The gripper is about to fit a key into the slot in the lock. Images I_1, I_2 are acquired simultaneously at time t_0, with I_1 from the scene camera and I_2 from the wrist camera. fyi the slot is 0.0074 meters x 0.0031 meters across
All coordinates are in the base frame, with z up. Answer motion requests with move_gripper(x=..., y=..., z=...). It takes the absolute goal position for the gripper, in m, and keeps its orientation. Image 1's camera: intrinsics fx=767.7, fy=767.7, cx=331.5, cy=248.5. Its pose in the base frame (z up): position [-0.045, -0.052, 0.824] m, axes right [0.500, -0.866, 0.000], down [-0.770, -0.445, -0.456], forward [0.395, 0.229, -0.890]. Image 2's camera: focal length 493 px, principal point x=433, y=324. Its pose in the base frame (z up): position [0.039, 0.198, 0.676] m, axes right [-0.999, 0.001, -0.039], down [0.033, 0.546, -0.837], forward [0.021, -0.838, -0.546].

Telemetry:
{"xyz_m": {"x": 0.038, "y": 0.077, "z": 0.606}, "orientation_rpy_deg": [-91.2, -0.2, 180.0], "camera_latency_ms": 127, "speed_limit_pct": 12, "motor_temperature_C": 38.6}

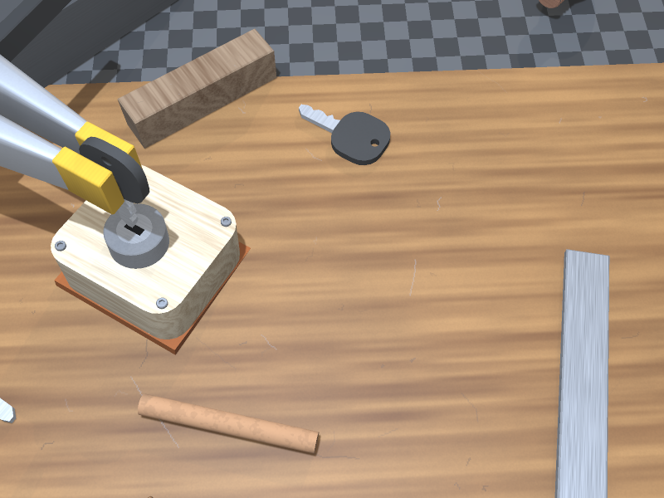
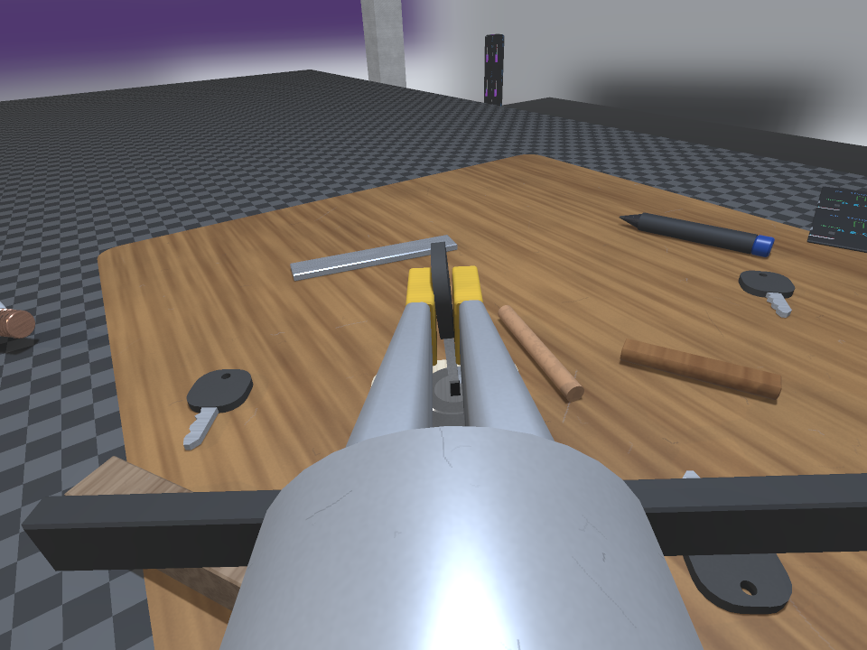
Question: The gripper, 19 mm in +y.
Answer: move_gripper(x=0.038, y=0.096, z=0.606)
